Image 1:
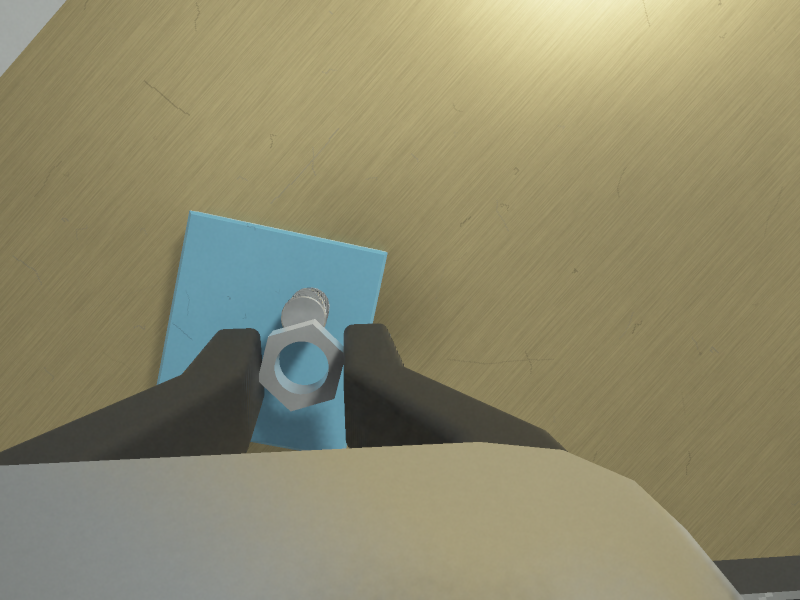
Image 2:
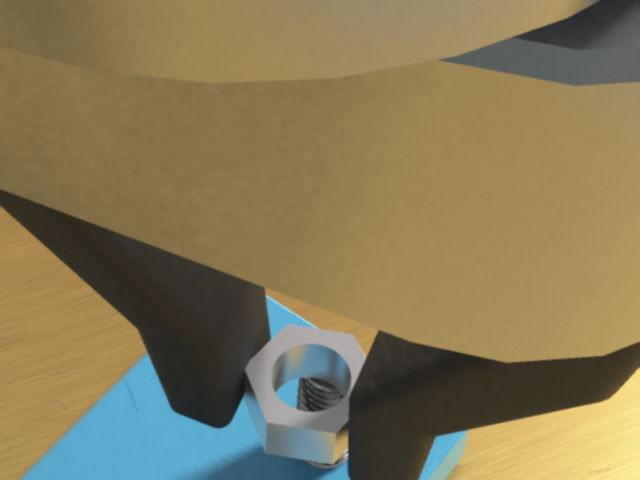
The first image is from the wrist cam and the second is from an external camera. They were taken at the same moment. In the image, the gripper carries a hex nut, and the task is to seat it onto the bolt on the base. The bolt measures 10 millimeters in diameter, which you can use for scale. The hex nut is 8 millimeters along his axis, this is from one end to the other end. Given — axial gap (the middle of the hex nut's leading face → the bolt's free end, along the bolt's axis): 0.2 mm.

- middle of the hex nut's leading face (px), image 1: [304, 360]
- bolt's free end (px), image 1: [303, 318]
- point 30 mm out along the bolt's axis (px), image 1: [291, 341]
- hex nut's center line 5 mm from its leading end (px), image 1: [302, 364]
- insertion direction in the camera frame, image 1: [-0.07, -0.09, 0.99]
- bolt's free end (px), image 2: [333, 361]
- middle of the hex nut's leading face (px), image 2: [308, 410]
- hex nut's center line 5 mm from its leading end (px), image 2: [310, 391]
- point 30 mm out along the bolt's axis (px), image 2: [347, 232]
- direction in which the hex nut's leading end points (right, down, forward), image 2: [-0.05, 0.62, 0.78]
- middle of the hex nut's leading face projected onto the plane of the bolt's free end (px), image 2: [308, 410]
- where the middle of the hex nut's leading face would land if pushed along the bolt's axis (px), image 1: [304, 359]
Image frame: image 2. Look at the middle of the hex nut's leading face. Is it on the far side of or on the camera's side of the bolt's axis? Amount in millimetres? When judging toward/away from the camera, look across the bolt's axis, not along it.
8.5 mm to the camera's side
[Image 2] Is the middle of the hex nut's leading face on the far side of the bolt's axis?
no
